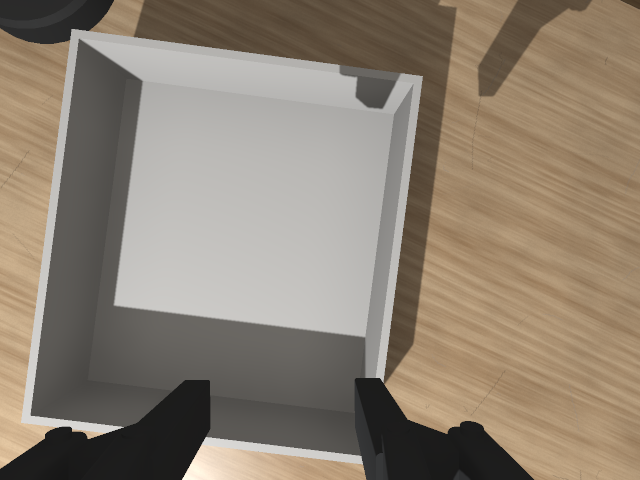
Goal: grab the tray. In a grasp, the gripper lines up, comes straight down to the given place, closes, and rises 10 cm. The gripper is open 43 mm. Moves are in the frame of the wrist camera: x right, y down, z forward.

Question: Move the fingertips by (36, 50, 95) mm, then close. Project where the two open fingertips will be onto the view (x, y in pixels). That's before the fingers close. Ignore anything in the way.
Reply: (327, 422) and (406, 421)

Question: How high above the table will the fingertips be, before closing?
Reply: 29 mm

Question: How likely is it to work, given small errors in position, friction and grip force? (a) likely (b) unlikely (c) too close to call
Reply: b

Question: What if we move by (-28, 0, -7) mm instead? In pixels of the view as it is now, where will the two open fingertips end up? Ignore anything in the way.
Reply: (102, 415) and (257, 413)

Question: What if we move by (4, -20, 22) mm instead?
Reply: (237, 321) and (359, 320)

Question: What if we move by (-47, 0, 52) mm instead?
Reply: (135, 353) and (234, 352)

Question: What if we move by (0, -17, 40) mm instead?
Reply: (238, 319) and (345, 318)

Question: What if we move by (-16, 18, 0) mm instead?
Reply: (157, 465) and (301, 463)

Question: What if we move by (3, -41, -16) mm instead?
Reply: (204, 271) and (371, 269)

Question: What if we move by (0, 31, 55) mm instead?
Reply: (245, 423) and (343, 421)
